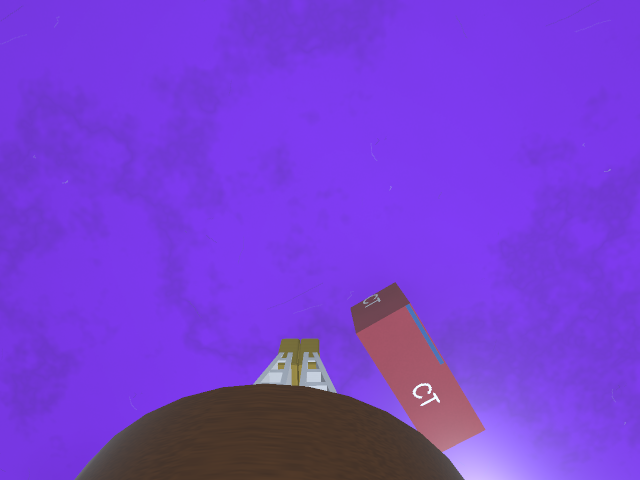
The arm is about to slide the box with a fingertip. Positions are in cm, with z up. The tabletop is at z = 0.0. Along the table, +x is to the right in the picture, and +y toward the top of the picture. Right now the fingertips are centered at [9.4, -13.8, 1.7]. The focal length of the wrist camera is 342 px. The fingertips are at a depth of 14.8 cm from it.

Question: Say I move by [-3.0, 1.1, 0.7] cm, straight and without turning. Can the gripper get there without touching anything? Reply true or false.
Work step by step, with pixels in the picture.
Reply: Path of the gripper's tip: [300, 354] to [226, 338]
Height above the table: 1.7 cm to 2.3 cm
Nothing is in the way.
Answer: true
